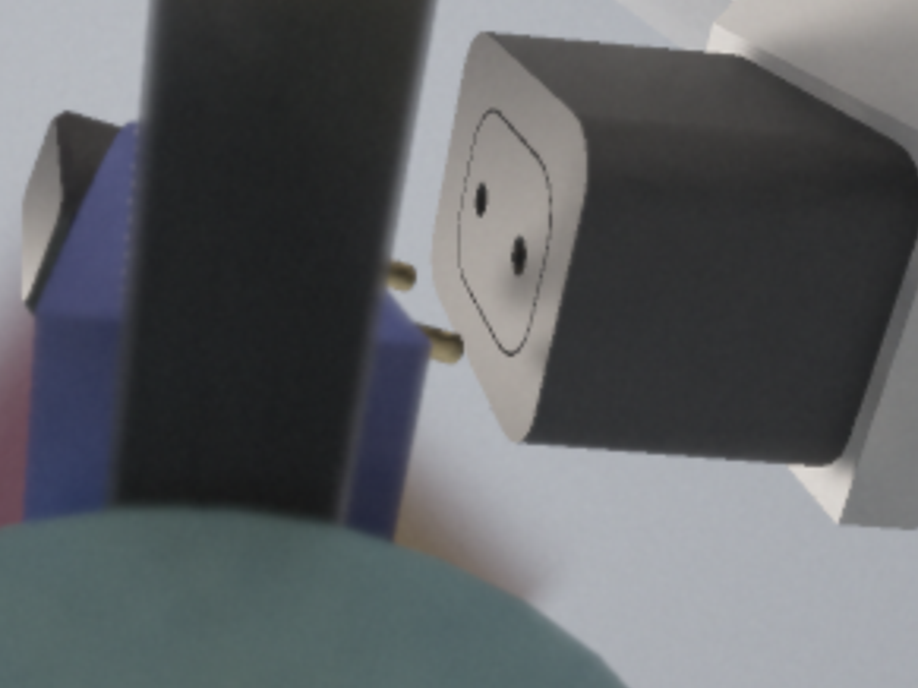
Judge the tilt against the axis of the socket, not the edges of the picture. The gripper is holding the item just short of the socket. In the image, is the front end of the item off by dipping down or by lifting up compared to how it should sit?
down

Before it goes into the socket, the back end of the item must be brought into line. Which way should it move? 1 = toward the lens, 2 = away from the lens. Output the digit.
2

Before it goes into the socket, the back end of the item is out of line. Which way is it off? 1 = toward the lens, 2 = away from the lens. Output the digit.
1

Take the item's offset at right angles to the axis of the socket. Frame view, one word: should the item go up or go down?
up
